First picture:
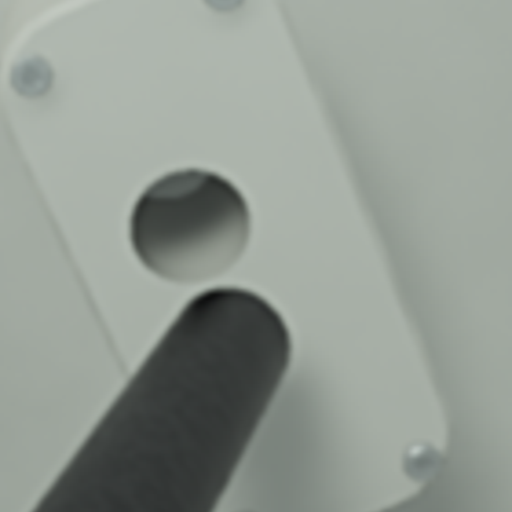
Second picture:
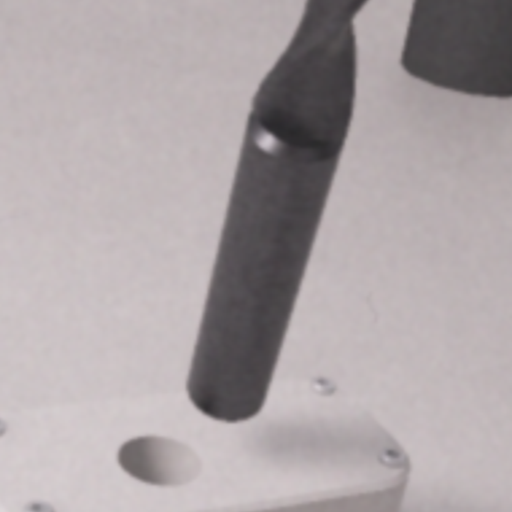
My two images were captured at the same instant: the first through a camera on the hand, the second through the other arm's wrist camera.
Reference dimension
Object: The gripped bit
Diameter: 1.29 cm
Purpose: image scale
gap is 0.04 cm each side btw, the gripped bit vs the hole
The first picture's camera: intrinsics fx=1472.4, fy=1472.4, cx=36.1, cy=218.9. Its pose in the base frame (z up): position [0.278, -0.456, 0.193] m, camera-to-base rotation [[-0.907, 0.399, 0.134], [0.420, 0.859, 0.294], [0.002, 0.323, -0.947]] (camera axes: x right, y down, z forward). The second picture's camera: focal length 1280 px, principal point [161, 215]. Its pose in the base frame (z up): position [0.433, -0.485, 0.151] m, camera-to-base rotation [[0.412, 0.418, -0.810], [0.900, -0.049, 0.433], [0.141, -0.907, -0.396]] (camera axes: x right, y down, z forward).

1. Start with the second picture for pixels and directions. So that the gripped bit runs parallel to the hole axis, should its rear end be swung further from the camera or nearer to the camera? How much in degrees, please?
21 degrees further

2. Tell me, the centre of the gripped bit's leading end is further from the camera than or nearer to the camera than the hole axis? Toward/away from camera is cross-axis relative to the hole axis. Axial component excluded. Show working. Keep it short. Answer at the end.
The second picture: leading end at [225, 394], hole at [159, 460]
The first picture: leading end at [234, 338], hole at [190, 227]
Let g be the gap along the axis, d the offset away from the second picture's camera, and s the offset to the right in the second picture
s ≈ 8.3 mm
In the second picture it looks 11.9 mm out along the axis: 0.83 g + 0.56 d - 0.01 s = 11.9
In the first picture it looks 1.0 mm across the axis (right is positive): 0.91 d - 0.42 s = 1.0
Solving: g = 11.1 mm, d = 4.9 mm
Final answer: further

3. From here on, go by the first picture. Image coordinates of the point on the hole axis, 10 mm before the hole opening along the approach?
[199, 257]

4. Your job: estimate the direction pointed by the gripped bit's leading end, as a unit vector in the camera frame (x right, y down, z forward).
[0.35, -0.30, 0.89]

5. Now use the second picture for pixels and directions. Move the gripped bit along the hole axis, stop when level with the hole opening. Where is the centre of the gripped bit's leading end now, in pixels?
[214, 452]

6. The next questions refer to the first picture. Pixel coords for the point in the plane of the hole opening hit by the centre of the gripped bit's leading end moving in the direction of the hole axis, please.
[222, 299]

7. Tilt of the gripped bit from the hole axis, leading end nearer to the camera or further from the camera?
further
